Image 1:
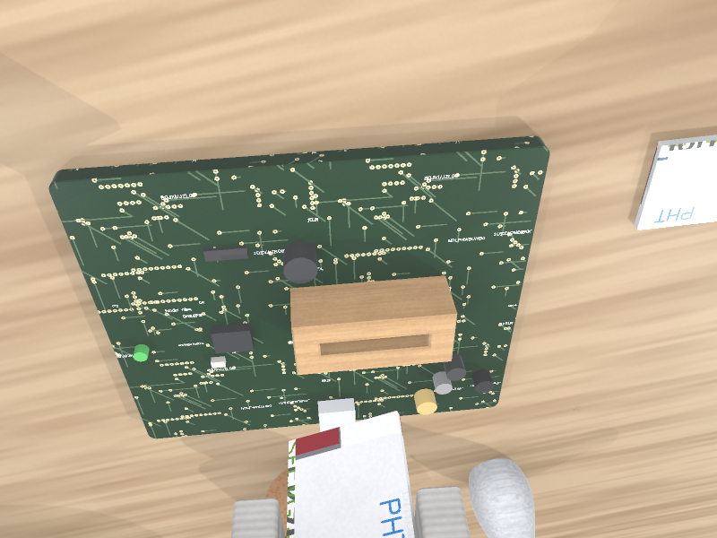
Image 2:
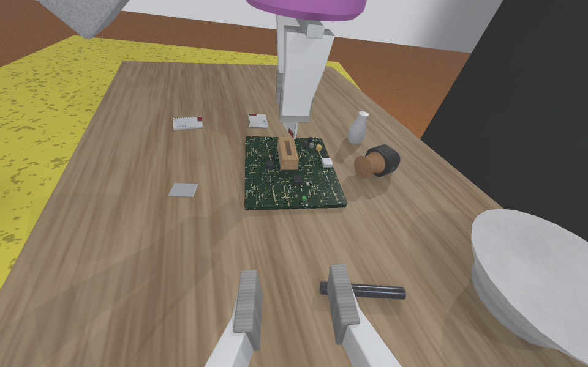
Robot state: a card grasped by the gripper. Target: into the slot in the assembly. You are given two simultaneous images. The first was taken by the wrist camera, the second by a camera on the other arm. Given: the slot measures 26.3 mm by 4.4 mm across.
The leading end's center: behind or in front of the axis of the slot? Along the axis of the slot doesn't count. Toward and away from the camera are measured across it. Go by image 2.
in front
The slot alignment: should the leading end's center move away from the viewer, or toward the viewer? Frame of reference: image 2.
away
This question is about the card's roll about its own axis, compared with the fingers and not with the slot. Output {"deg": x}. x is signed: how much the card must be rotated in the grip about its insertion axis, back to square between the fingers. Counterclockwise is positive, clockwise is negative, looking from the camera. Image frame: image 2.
{"deg": -19}
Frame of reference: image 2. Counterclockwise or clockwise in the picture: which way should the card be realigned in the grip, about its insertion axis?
clockwise
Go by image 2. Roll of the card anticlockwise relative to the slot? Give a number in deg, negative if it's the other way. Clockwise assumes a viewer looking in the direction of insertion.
19
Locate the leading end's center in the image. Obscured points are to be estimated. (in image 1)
(343, 428)
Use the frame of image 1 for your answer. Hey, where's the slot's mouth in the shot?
(375, 346)
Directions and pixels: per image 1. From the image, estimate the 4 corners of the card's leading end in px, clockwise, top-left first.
(288, 440), (396, 409), (400, 415), (292, 445)
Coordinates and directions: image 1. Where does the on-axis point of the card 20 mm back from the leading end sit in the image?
(348, 519)
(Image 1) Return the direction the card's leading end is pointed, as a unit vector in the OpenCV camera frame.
[-0.05, -0.63, 0.77]
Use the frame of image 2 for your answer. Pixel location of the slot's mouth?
(288, 147)
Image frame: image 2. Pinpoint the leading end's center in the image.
(289, 131)
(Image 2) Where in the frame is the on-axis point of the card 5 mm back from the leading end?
(289, 127)
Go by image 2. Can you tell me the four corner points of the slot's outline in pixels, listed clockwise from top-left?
(284, 140), (288, 140), (291, 155), (287, 155)
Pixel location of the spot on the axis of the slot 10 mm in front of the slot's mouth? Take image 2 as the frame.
(289, 139)
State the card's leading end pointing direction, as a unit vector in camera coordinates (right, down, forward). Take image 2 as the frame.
[-0.11, 0.69, 0.72]
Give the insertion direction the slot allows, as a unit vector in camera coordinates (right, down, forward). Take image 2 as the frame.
[-0.12, 0.71, 0.69]
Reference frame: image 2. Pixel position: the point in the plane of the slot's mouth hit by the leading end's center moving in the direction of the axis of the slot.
(286, 152)
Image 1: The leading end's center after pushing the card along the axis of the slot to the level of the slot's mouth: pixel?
(335, 342)
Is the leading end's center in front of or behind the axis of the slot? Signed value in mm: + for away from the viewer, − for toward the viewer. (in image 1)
-3.3
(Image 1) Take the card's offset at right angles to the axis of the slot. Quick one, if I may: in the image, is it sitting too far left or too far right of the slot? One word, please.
left
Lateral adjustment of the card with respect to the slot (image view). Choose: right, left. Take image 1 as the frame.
Right
